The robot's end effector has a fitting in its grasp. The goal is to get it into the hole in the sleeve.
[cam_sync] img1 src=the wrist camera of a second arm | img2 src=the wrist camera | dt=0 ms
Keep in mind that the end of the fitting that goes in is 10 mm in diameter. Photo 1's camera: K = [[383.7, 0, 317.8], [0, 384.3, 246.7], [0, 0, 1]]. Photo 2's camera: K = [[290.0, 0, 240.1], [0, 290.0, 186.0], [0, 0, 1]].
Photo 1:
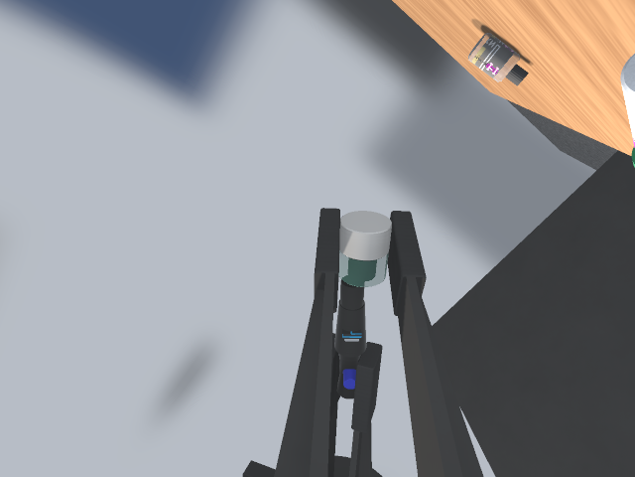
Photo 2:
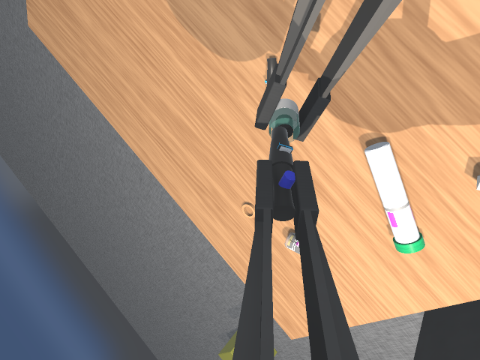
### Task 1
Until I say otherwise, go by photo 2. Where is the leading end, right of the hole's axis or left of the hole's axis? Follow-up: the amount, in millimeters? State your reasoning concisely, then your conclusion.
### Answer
Leading end at (279, 132), hole at (284, 131)
Gap along the axis ≈ 3.5 mm
Pushed straight in, it lands at (279, 129)
Its miss has a component of 4.8 px left
Scale that way ≈ 1.59 px/mm
Offset = 4.8 / 1.59 = 3.0 mm
Answer: 3.0 mm left
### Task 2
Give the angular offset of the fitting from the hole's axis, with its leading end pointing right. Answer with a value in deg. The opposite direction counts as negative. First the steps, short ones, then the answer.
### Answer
Leading end at (279, 132)
50 mm back along its center line: (282, 191)
If it were straight, that would be at (279, 190)
The difference has a component of 2.9 px right
At about 1.98 px/mm, that's 2.9 / 1.98 = 1.5 mm
Its back end leans asin(1.5 / 50) = 2° that way, so its leading end points left
Answer: -2
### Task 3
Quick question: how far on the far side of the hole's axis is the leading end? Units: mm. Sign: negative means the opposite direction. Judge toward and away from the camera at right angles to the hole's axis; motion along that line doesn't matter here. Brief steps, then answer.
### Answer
Photo 2: leading end at (279, 132), hole at (284, 131)
Photo 1: leading end at (352, 281), hole at (361, 273)
Let g be the gap along the axis, d the offset away from photo 2's camera, and s the offset to the right in photo 2
s ≈ -3.0 mm
In photo 2 it looks 0.6 mm out along the axis: 0.58 g + 0.81 d + 0.01 s = 0.6
In photo 1 it looks 3.4 mm out along the axis: 0.84 g - 0.52 d + 0.16 s = 3.4
Solving: g = 3.5 mm, d = -1.8 mm
Answer: -1.8
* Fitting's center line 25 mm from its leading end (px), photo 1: (351, 327)
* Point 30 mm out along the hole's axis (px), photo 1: (356, 329)
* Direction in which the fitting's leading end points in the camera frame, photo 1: [-0.01, -0.87, -0.48]
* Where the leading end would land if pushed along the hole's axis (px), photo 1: (353, 273)
